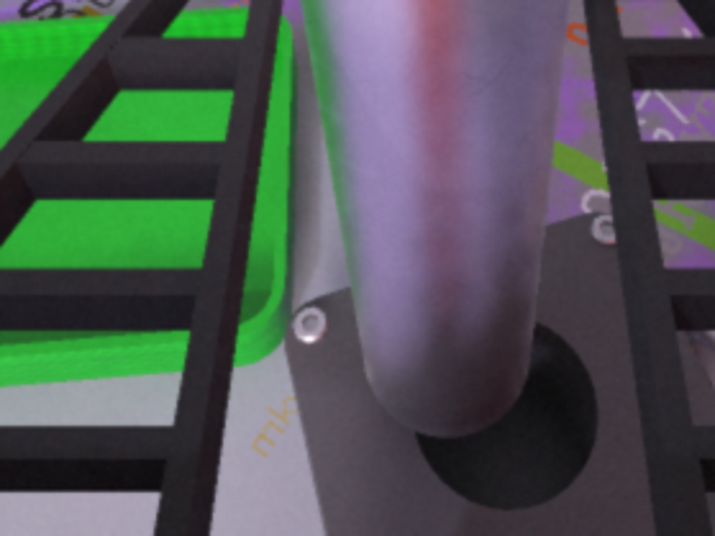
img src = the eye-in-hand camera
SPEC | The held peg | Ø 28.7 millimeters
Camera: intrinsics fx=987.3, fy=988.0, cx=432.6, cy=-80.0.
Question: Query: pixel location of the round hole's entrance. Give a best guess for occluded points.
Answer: [504, 405]
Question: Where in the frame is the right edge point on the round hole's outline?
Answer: [598, 412]
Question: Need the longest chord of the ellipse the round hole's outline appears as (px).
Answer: 198
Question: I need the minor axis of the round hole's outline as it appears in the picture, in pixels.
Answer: 184
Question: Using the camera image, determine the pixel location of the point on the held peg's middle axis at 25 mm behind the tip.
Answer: [444, 281]
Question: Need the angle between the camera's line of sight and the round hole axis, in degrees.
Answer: 20
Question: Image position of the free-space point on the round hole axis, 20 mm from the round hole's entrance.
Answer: [509, 358]
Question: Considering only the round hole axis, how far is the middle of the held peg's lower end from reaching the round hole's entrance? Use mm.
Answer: 7 mm
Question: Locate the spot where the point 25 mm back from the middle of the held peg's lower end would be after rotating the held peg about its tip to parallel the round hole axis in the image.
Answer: [446, 281]
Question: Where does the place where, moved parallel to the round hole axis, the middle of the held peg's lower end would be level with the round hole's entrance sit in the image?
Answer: [446, 365]
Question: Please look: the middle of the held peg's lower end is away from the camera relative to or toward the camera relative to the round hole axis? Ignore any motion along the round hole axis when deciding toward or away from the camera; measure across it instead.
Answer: Away
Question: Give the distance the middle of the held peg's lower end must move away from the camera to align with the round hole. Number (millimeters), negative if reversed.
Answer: -6
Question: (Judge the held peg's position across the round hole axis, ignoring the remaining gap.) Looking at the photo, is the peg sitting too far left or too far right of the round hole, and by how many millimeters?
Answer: Too far left, 10 mm
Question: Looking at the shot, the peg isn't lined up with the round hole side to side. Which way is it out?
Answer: Left
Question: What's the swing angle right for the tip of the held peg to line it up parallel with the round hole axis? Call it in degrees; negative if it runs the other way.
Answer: -1
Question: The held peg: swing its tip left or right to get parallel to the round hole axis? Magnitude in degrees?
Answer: 1 deg left
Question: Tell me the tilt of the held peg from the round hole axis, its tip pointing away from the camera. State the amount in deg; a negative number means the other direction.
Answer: 0
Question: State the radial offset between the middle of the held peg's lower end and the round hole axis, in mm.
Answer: 12
